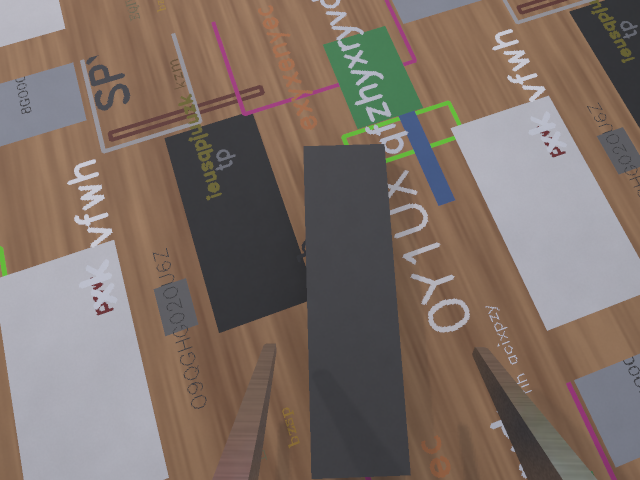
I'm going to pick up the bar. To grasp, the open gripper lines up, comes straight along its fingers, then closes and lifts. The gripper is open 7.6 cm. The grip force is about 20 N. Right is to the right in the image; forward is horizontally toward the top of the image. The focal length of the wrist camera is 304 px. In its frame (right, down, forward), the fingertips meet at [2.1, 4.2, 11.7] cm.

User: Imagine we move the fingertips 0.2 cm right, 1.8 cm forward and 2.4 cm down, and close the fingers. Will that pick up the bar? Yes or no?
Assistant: Yes

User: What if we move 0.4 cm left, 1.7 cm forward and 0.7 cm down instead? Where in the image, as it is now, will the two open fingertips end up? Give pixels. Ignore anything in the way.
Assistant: [269, 301] and [450, 304]

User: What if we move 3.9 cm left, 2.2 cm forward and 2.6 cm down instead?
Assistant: [203, 290] and [360, 292]
